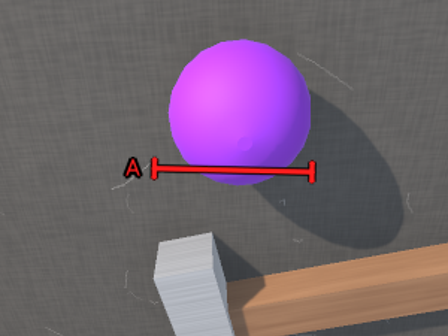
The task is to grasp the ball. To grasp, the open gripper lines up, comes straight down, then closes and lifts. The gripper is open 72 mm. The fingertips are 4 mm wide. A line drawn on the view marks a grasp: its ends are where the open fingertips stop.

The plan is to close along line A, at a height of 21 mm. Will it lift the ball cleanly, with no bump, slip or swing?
No.
